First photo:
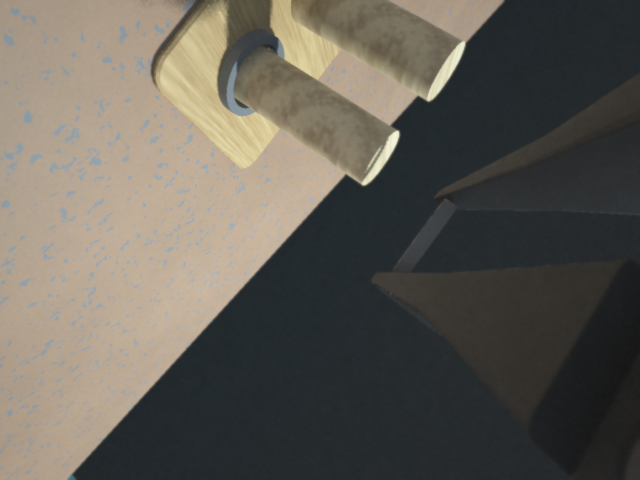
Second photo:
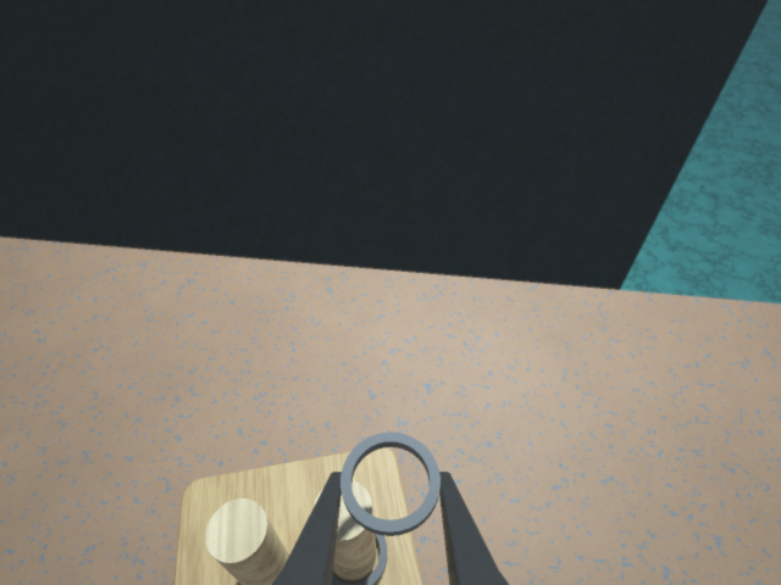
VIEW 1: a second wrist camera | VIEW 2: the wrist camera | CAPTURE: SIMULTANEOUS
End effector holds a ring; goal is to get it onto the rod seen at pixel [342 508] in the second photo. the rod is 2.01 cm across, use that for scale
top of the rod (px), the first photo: (380, 158)
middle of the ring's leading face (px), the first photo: (415, 240)
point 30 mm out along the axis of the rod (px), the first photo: (461, 211)
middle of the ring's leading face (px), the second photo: (390, 483)
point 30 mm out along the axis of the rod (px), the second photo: (335, 473)
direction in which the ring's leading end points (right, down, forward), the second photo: [0.01, 0.68, 0.74]
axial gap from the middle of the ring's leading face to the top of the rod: 24 mm
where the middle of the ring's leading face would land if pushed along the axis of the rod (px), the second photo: (390, 511)
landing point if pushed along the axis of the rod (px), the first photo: (350, 194)

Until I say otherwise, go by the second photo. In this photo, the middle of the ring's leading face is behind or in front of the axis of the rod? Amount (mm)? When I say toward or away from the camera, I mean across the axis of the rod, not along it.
3 mm in front

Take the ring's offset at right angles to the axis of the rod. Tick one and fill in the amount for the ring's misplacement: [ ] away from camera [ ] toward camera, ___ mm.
Toward camera, 3 mm

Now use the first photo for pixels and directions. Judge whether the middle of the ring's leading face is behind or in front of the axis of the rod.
in front

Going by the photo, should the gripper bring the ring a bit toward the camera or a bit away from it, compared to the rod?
A bit away from the camera, 7 mm.
